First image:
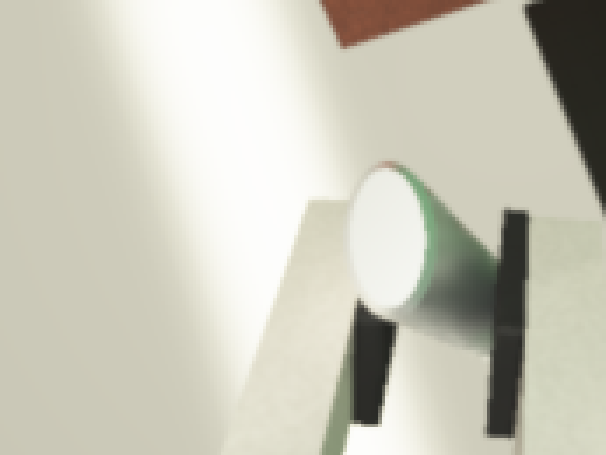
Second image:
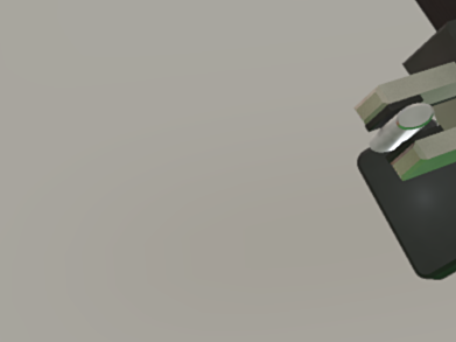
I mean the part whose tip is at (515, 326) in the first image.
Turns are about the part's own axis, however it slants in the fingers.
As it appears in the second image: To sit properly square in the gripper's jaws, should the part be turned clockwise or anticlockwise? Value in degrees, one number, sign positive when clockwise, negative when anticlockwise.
-10
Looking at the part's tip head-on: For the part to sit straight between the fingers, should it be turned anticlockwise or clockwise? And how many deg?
anticlockwise, 10°
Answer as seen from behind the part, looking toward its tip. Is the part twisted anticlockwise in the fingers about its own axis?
yes
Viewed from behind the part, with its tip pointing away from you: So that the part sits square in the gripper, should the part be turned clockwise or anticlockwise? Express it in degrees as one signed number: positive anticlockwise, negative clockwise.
-10
